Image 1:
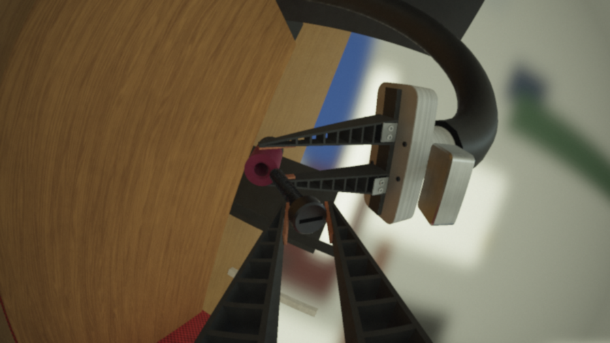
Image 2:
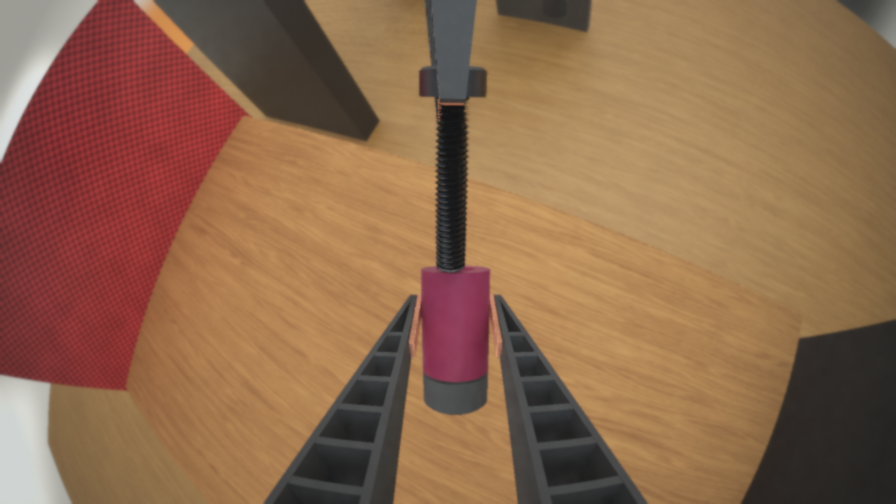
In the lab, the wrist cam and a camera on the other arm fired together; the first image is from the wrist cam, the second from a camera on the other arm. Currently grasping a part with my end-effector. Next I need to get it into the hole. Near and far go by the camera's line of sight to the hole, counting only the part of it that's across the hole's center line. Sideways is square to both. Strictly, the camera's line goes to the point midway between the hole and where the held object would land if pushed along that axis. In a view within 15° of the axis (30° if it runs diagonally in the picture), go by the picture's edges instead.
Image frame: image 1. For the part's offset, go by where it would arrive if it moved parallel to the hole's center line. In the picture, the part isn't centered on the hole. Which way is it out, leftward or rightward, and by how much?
Rightward, 11.1 mm
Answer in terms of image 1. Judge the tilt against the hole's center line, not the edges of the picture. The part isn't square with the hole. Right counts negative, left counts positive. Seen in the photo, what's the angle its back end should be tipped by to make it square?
21°
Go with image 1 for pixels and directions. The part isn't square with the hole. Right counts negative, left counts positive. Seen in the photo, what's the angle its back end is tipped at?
-21°
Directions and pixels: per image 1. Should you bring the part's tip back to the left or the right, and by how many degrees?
The right, 21°
